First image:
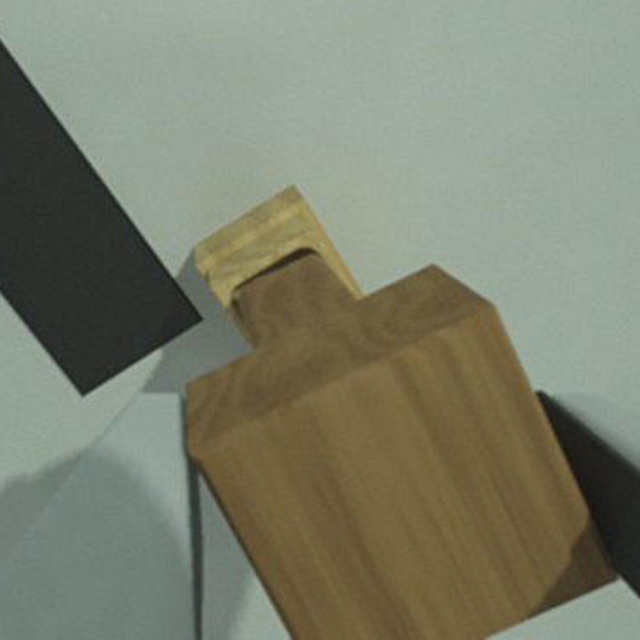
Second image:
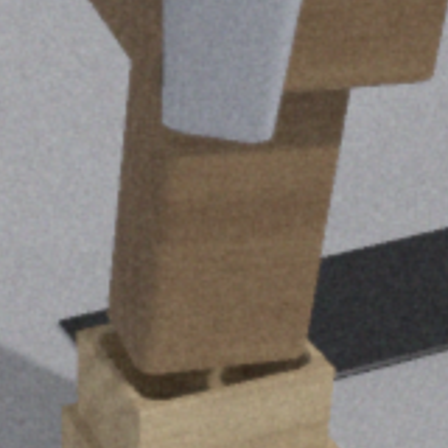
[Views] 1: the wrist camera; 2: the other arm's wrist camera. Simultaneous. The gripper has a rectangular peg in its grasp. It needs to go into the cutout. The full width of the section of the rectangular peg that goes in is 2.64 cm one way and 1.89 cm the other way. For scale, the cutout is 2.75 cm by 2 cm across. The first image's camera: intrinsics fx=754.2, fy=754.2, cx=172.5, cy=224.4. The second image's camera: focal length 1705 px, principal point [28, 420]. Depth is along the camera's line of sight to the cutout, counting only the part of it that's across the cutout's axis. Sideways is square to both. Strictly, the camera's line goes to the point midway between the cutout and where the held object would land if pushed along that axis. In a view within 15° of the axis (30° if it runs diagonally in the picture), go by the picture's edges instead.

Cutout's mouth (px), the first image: [301, 321]
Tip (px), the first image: [304, 327]
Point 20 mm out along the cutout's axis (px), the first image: [319, 363]
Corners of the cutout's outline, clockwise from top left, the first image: [225, 293], [309, 242], [377, 348], [293, 396]
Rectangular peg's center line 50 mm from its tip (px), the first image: [366, 442]
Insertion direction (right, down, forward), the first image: [0.00, -0.25, 0.97]
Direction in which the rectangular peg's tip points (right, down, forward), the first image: [0.00, -0.18, 0.98]
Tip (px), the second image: [204, 330]
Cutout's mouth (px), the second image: [203, 347]
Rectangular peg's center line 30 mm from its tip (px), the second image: [228, 151]
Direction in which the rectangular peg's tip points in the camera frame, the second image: [-0.05, 0.80, 0.60]
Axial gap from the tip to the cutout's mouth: 3.1 mm
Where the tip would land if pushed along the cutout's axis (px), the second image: [203, 347]
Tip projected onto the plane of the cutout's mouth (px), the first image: [301, 321]
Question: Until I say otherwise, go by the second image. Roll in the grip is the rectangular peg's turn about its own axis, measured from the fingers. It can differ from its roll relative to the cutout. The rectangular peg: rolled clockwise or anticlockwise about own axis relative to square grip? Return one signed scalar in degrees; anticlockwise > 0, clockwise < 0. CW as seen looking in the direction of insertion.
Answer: 27
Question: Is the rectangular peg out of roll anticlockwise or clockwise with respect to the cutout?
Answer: Clockwise
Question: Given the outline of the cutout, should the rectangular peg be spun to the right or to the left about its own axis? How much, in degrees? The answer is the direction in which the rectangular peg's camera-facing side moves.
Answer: Right, 6°
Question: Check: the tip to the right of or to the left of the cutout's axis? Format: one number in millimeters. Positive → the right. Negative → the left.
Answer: 0.0
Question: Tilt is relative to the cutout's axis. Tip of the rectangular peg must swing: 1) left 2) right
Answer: 2
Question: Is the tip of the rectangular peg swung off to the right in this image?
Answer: No.
